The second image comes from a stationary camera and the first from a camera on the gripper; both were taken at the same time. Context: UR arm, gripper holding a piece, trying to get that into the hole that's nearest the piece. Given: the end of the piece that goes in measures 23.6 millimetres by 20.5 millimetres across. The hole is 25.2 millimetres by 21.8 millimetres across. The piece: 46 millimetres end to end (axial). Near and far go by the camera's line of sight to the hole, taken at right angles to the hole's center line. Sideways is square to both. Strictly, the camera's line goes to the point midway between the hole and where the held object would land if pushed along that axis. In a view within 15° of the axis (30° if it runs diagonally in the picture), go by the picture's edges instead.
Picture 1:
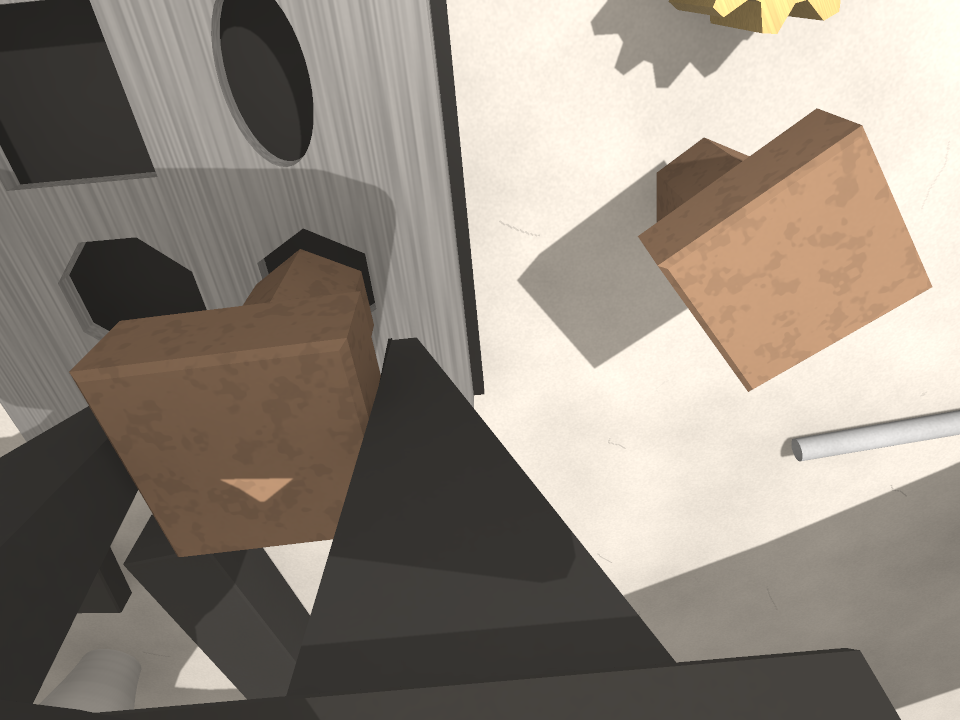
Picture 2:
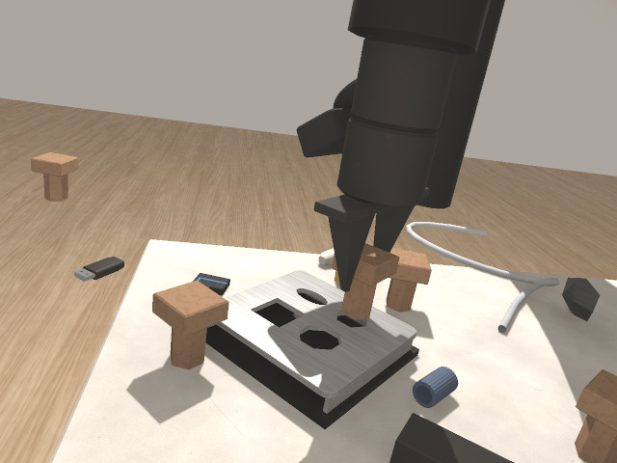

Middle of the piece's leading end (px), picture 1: [316, 305]
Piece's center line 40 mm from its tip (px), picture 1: [263, 434]
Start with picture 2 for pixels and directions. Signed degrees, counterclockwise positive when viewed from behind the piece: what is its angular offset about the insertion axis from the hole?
+2
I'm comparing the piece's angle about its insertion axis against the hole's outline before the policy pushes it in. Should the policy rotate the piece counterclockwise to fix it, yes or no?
No.
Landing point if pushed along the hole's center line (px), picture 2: [354, 318]
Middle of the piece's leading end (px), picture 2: [355, 311]
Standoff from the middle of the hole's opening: 6.1 mm
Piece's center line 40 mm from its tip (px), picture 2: [366, 261]
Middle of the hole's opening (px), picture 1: [318, 286]
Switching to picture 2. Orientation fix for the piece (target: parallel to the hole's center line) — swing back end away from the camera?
No
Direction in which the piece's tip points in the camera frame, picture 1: [-0.05, -0.53, 0.85]
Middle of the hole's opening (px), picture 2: [352, 318]
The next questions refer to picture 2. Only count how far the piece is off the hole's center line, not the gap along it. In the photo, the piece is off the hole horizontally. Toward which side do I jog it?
The left side
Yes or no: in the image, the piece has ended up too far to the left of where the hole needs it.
No
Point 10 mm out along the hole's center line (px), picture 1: [307, 310]
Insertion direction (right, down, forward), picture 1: [-0.03, -0.55, 0.84]
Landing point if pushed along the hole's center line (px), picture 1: [322, 291]
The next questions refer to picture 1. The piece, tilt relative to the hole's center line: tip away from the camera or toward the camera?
Away
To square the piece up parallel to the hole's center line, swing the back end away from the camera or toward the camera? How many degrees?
Away, 2°
